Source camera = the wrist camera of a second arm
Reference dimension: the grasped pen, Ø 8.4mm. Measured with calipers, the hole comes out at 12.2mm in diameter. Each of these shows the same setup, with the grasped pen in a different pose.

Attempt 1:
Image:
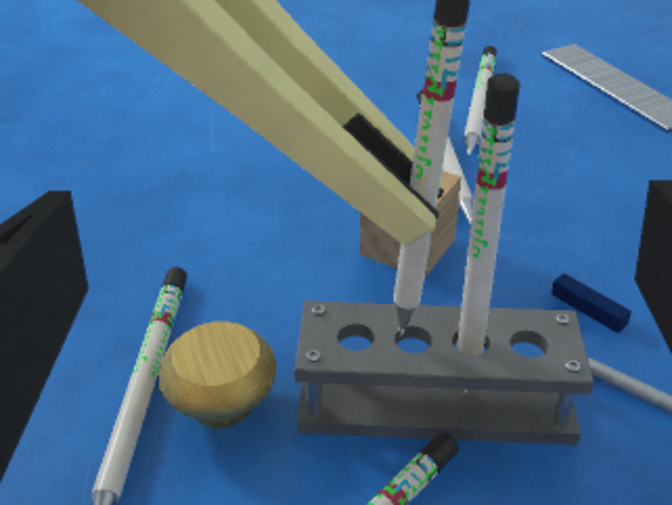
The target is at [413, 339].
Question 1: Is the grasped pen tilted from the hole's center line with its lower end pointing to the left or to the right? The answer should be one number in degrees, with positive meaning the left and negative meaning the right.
4
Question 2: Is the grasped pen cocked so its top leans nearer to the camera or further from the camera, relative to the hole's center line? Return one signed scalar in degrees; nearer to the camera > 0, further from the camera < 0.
-2
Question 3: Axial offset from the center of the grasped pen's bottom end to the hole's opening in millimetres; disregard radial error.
1.9 mm

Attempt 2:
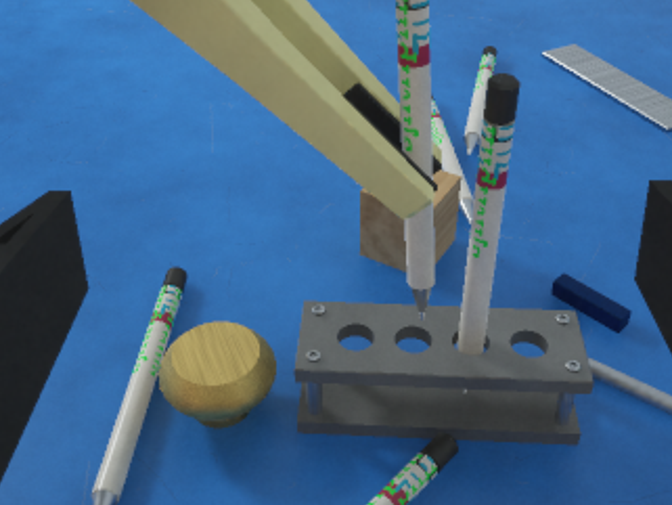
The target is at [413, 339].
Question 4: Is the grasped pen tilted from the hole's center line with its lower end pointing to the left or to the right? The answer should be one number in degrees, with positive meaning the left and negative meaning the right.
-5
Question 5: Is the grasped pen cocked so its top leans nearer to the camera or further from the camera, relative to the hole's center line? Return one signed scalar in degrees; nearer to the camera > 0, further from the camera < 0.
-3
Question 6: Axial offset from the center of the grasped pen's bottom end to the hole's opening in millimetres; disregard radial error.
10.1 mm

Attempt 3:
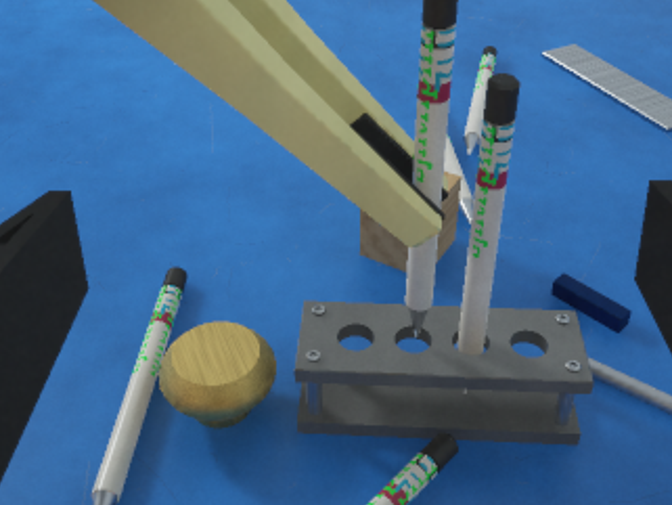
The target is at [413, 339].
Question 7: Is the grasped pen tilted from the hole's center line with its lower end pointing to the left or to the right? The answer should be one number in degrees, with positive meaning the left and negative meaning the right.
0
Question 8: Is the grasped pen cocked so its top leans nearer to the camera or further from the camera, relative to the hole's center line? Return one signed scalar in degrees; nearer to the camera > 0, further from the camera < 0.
0
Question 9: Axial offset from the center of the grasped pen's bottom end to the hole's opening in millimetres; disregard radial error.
2.5 mm

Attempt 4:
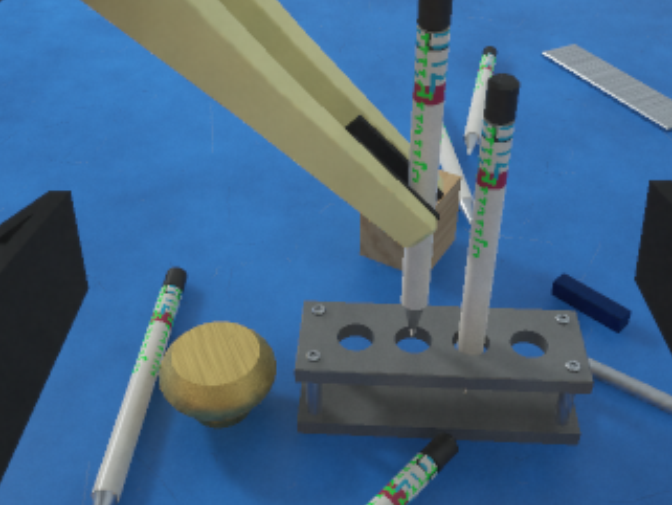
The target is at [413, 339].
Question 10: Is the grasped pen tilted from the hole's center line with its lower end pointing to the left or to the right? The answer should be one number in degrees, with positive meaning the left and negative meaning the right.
0
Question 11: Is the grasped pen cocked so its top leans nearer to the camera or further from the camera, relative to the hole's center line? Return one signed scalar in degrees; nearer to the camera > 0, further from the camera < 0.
0
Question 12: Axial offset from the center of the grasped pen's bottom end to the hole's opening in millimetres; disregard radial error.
1.0 mm

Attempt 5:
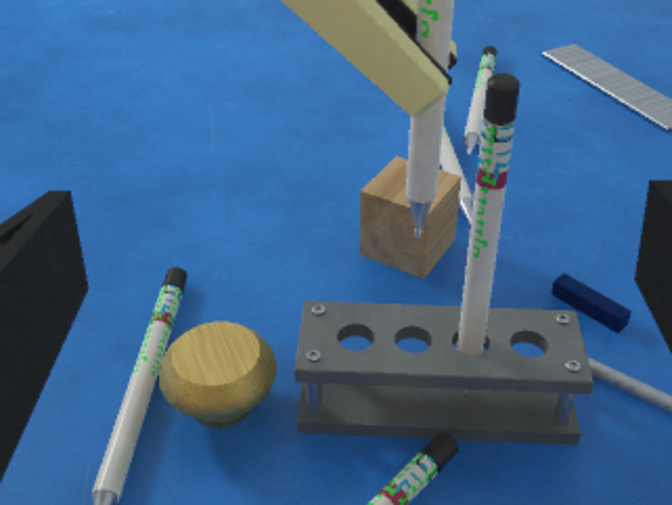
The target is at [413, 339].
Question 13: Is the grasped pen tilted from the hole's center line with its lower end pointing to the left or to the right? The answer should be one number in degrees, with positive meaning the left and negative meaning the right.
0
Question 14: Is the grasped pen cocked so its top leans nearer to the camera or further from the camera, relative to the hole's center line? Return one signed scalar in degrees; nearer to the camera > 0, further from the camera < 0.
0
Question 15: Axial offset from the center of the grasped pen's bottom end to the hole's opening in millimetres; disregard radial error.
48.0 mm

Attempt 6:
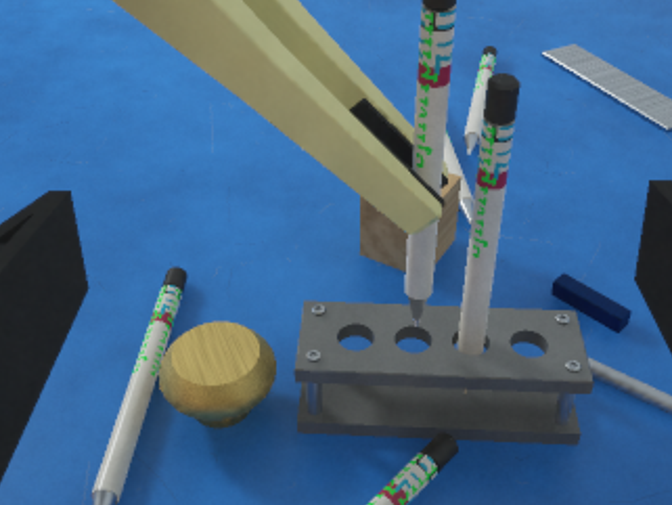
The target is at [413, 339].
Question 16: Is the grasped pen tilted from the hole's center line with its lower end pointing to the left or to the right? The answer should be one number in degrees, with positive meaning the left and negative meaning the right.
0
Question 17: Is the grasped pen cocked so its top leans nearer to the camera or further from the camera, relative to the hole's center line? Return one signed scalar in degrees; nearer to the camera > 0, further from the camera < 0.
0
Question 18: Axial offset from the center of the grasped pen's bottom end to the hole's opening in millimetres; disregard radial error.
7.3 mm

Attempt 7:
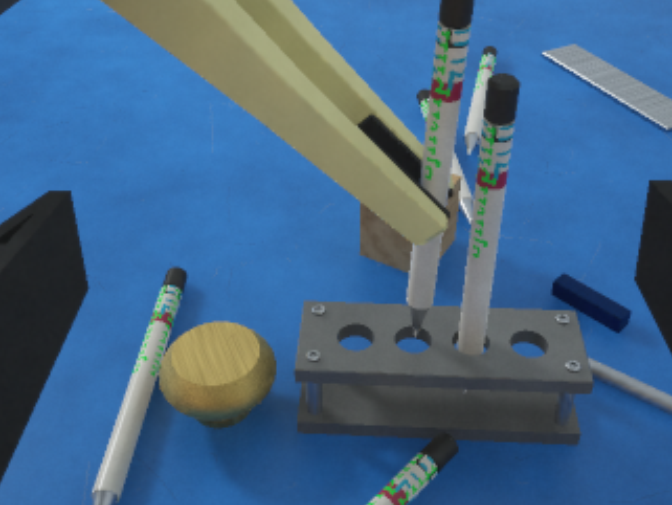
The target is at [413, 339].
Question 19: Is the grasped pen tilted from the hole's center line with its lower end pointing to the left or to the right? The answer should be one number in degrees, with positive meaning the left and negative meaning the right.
2
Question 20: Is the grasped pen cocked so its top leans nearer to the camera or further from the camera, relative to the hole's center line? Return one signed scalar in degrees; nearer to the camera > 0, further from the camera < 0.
-2
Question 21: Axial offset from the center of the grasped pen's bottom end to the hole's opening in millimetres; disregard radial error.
0.2 mm

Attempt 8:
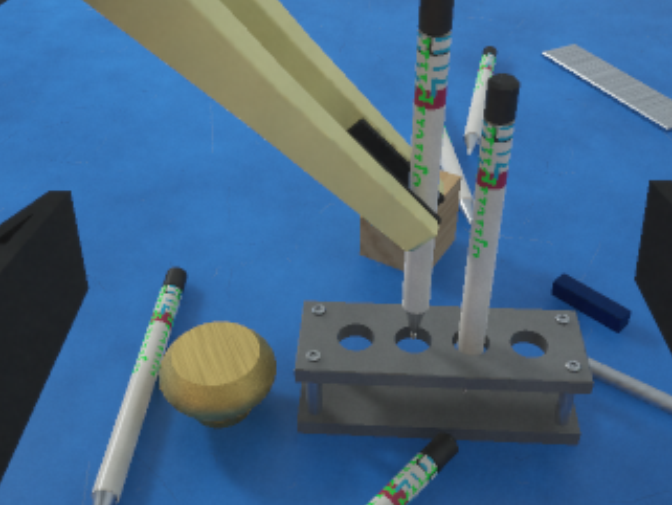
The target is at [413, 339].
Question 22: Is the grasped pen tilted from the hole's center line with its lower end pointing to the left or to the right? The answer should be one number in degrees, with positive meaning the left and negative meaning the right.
0
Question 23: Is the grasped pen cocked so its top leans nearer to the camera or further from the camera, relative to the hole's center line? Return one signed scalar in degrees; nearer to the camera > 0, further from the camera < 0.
0
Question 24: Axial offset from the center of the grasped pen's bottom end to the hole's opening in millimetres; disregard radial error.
0.1 mm
